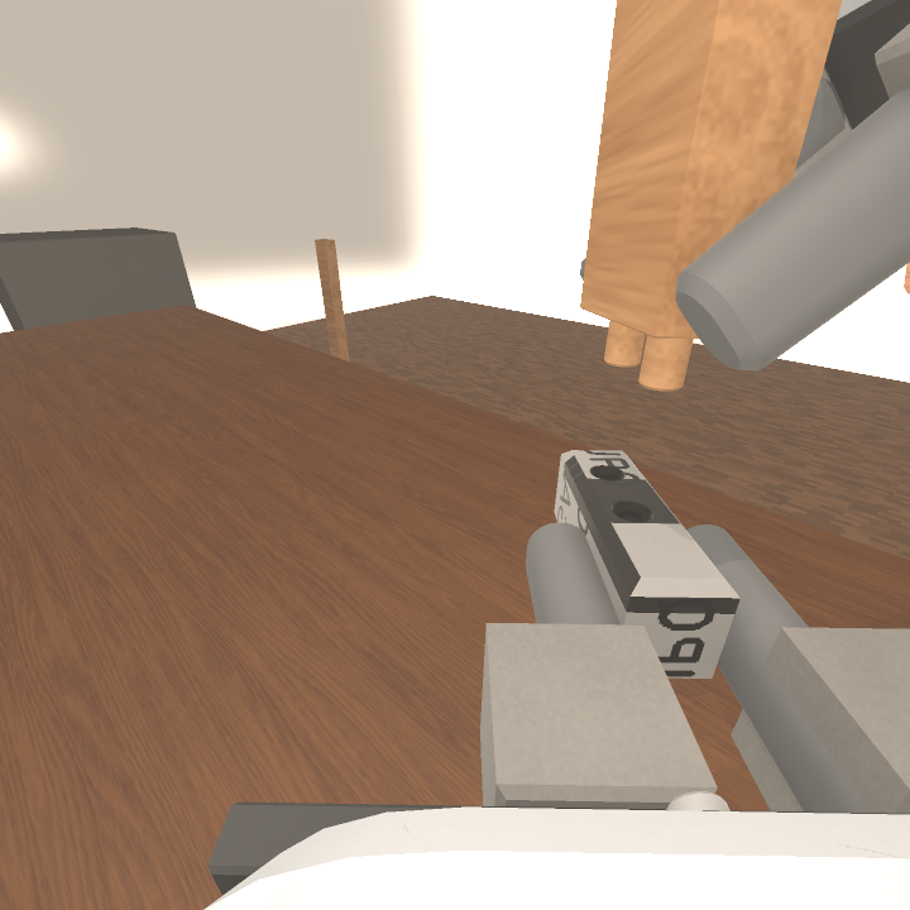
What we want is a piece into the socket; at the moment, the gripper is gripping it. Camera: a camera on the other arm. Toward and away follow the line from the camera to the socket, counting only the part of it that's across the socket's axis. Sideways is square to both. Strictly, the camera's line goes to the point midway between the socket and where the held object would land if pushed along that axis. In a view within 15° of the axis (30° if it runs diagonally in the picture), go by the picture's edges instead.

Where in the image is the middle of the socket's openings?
[618, 490]
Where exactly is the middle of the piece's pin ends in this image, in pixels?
[638, 374]
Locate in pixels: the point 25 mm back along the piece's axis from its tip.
[664, 236]
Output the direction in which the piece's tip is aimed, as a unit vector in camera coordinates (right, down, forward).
[-0.01, 0.91, 0.42]
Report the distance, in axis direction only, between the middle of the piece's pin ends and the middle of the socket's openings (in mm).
26.8 mm
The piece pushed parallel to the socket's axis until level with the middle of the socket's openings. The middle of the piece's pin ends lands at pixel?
[617, 490]
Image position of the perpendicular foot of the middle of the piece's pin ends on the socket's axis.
[640, 374]
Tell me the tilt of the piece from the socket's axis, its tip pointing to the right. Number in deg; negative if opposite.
0
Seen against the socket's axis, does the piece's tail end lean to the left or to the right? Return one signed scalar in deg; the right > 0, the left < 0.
0
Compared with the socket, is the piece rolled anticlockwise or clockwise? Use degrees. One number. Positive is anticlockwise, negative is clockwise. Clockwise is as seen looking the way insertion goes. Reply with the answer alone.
4
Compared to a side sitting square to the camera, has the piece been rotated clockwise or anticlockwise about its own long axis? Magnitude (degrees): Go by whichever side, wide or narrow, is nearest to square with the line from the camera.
Anticlockwise, 26 degrees
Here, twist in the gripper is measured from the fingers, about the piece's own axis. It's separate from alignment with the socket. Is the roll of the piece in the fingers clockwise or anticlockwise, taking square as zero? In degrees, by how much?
Anticlockwise, 3 degrees
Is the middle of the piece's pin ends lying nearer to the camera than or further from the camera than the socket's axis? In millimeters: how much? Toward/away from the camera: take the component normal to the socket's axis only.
Nearer, 0.1 mm
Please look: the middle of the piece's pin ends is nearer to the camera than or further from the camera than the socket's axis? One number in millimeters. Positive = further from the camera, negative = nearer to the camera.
-0.1
